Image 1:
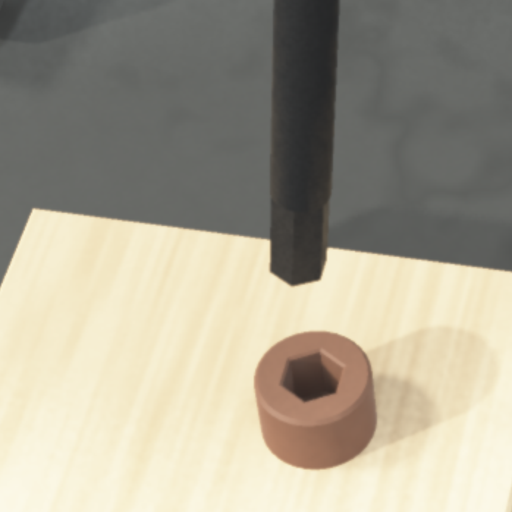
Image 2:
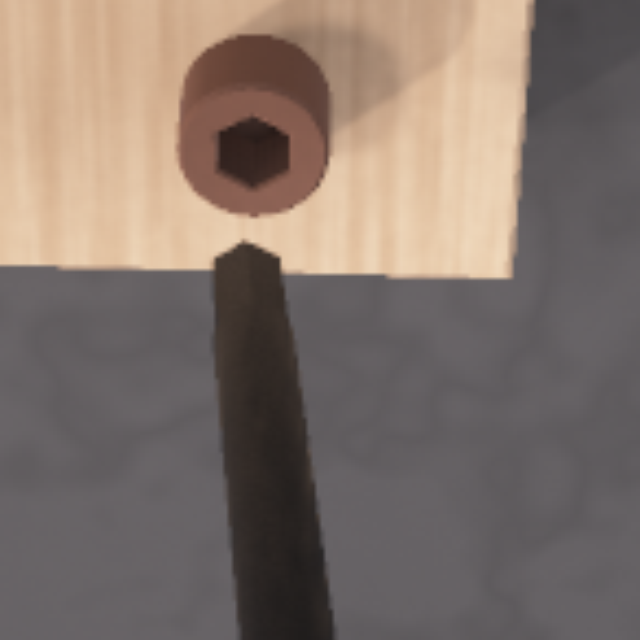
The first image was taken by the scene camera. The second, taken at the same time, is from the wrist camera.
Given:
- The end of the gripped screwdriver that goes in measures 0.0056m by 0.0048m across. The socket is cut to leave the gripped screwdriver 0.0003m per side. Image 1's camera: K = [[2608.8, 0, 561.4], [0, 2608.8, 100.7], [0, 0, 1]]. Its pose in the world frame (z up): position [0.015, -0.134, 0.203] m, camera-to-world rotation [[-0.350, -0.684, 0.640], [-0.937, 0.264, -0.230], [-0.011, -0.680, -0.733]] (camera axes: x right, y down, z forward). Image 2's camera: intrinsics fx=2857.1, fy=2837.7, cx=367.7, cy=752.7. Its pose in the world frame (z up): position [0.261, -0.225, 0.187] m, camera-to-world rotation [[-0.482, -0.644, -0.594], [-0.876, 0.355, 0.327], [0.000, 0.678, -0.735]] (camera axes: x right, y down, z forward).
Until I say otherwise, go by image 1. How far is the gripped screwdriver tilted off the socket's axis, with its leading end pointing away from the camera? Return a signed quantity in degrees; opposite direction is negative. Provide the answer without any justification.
-4
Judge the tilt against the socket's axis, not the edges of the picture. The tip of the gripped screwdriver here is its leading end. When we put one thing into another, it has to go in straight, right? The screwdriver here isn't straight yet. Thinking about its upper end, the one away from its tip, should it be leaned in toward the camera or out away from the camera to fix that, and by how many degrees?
In toward the camera, 4 degrees.
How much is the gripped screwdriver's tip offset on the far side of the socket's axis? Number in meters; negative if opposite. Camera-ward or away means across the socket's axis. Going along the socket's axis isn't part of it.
0.0000
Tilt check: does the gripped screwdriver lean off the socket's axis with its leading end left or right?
Left
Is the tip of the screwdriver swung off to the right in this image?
No.
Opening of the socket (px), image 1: (312, 375)
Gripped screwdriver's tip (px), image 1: (298, 268)
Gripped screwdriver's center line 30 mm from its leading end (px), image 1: (306, 21)
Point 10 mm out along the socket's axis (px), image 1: (304, 311)
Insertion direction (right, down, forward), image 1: [0.01, 0.68, 0.73]
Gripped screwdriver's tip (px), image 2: (246, 273)
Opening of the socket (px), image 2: (253, 153)
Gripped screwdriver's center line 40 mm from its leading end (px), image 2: (280, 578)
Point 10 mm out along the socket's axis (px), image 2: (248, 225)
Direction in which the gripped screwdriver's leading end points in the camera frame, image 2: [-0.09, -0.59, 0.80]
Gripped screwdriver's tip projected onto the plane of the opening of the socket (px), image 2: (253, 153)
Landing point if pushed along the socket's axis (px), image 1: (312, 375)
